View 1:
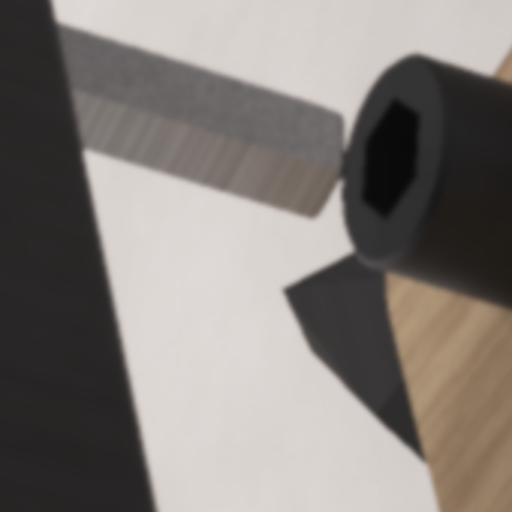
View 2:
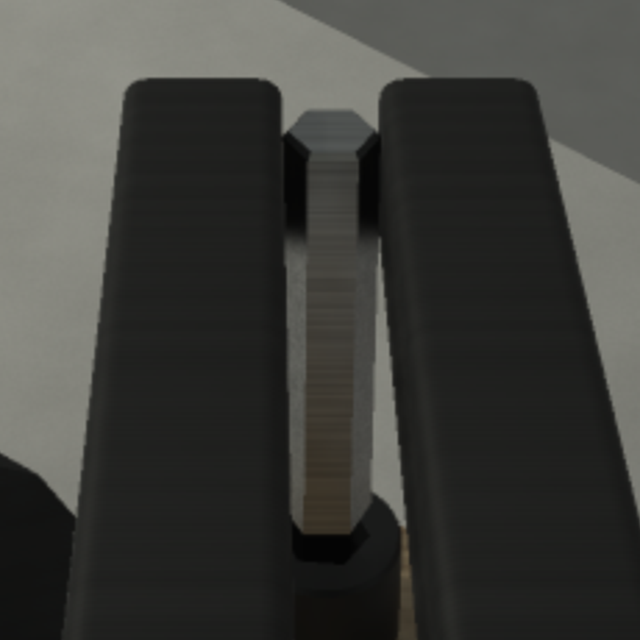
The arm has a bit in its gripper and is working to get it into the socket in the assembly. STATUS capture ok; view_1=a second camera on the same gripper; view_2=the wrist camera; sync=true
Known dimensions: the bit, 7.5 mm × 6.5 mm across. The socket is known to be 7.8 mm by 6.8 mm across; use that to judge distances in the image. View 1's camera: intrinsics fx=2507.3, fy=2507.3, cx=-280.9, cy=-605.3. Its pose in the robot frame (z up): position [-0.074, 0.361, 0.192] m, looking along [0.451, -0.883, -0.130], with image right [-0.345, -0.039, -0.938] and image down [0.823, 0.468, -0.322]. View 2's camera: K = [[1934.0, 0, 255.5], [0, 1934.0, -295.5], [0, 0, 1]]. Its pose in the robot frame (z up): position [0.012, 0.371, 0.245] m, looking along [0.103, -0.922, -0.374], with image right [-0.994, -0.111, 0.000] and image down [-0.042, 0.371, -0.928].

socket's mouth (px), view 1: [390, 157]
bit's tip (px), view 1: [321, 162]
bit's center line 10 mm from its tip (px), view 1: [170, 115]
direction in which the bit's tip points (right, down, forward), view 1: [0.94, 0.32, 0.13]
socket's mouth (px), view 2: [324, 531]
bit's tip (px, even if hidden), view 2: [325, 507]
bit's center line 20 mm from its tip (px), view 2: [328, 311]
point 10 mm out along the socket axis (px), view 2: [325, 439]
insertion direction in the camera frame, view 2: [0.00, 0.93, 0.37]
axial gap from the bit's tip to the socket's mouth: 5.3 mm
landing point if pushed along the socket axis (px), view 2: [324, 556]
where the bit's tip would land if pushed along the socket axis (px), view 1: [400, 187]
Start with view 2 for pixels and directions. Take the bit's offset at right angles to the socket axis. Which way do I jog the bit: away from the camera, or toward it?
away
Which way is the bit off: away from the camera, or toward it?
toward
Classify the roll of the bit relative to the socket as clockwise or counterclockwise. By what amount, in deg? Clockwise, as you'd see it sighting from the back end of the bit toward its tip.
6.4° counterclockwise
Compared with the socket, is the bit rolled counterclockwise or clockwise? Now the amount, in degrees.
6.4° counterclockwise
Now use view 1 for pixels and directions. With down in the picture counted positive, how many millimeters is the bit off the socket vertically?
1.5 mm
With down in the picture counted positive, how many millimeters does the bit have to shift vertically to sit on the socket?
-1.5 mm
